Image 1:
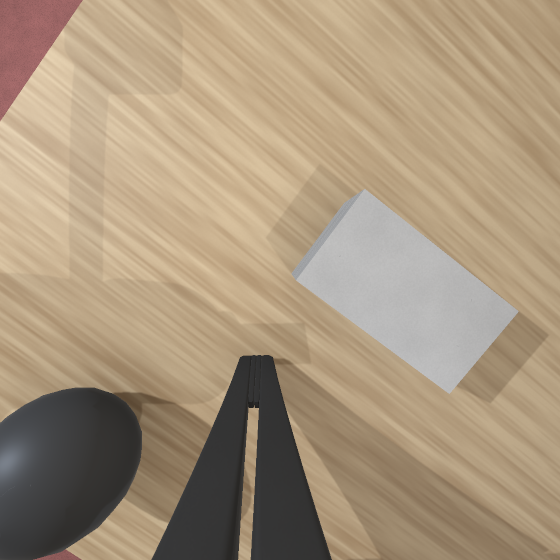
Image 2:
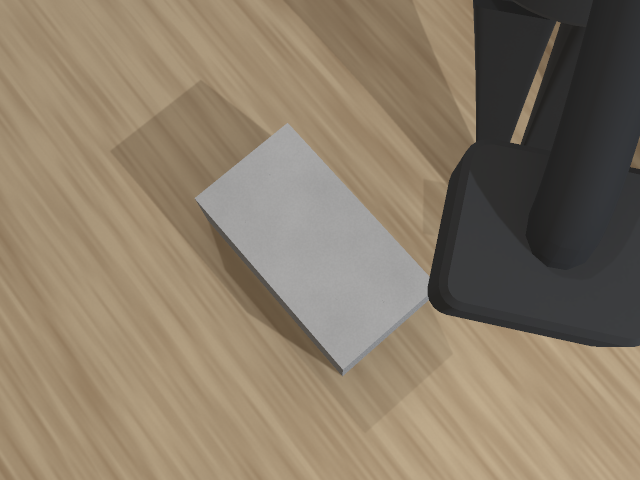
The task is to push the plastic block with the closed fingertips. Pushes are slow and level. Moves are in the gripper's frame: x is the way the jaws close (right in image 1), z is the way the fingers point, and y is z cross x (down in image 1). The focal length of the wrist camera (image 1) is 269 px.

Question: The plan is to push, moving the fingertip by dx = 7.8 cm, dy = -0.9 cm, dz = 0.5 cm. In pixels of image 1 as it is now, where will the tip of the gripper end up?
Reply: (404, 336)

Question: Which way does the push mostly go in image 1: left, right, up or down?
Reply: right

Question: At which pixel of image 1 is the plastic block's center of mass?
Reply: (392, 290)

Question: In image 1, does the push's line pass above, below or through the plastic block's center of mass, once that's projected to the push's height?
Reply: Below it

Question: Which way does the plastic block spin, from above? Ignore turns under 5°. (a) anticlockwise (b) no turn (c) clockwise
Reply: a
